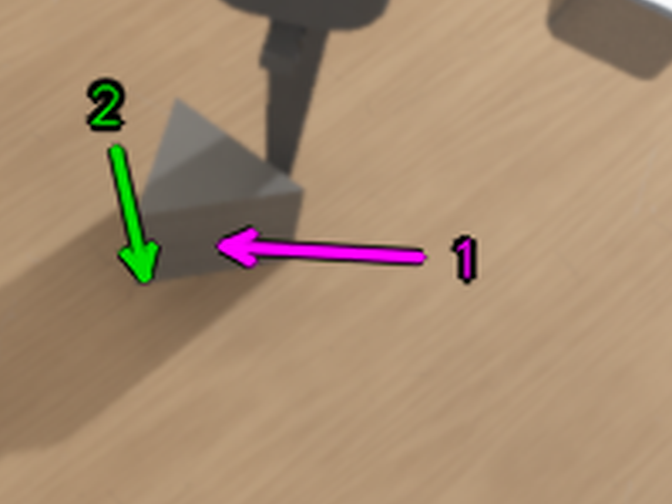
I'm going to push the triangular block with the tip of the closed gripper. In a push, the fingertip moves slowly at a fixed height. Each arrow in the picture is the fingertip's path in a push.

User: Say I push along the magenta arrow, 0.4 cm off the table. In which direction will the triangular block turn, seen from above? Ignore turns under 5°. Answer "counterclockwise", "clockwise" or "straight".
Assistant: clockwise
